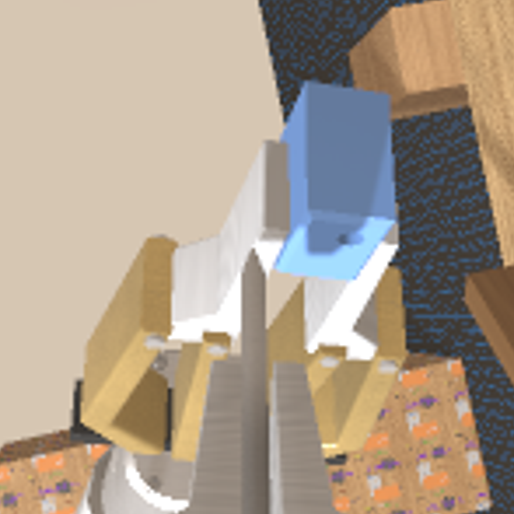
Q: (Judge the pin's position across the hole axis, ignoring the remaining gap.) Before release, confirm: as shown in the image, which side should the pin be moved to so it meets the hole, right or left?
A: Right
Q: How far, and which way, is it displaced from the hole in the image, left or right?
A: 19.2 mm left
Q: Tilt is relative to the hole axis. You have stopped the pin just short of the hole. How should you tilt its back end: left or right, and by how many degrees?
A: Left, 2°
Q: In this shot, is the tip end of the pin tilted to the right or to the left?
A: It's tilted to the left.
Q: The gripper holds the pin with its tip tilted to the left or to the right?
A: The tip is tilted to the left.
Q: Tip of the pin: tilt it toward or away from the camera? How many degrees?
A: Toward, 17°
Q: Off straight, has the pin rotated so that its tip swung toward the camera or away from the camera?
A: Away from the camera
